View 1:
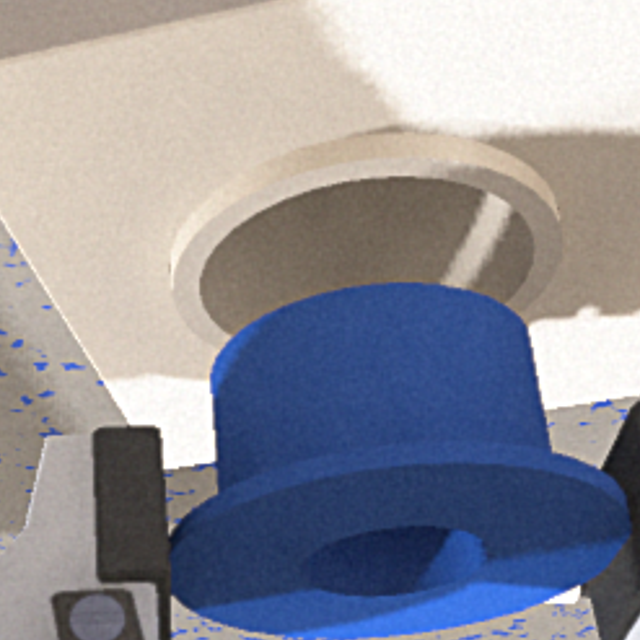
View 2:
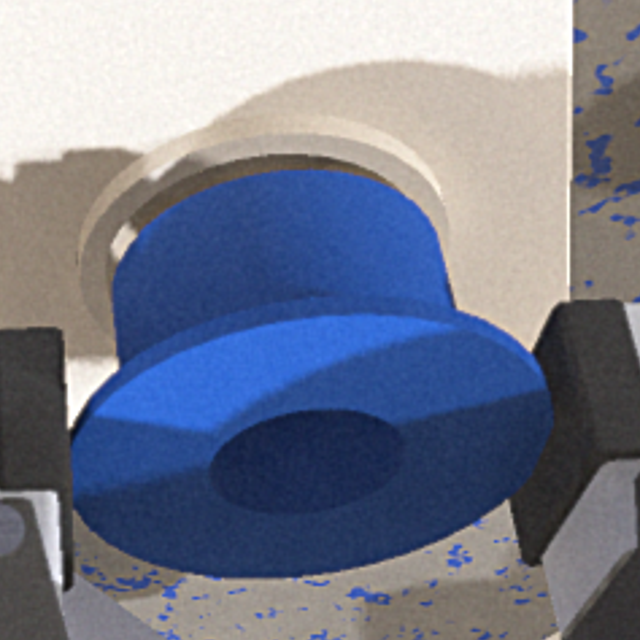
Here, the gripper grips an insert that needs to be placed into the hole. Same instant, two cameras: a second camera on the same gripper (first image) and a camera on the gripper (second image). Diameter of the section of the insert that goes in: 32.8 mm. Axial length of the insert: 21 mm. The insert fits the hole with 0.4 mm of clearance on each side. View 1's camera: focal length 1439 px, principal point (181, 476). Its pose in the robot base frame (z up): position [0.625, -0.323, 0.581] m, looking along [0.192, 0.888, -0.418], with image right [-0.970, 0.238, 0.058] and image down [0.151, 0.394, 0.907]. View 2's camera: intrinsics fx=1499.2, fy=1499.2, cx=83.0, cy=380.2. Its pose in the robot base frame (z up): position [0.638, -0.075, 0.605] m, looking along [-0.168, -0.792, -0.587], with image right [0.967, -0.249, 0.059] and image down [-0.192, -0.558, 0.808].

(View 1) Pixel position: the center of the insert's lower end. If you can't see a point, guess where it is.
(369, 370)
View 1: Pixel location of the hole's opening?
(365, 277)
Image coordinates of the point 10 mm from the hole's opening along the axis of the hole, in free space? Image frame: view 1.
(377, 364)
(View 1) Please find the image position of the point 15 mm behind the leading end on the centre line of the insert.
(386, 504)
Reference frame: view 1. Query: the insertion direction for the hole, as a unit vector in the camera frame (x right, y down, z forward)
[-0.06, -0.91, 0.42]
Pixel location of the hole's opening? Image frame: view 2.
(263, 266)
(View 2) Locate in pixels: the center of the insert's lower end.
(275, 284)
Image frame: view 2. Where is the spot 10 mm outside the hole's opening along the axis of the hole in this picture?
(276, 341)
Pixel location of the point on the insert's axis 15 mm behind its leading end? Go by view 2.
(297, 408)
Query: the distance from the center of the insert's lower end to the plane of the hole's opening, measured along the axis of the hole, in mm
7.3
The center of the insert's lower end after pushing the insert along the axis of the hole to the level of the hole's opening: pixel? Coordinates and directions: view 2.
(265, 228)
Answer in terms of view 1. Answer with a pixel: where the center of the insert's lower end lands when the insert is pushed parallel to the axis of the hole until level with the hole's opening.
(361, 308)
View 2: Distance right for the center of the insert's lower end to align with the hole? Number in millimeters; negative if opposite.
-0.9
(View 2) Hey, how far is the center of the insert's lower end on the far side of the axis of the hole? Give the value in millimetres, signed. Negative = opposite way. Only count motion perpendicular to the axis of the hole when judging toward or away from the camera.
-5.9
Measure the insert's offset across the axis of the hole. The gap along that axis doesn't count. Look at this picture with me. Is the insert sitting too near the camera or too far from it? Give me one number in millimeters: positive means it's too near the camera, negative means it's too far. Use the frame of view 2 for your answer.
+5.9 mm
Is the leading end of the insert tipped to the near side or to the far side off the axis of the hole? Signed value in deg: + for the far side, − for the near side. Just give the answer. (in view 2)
-1
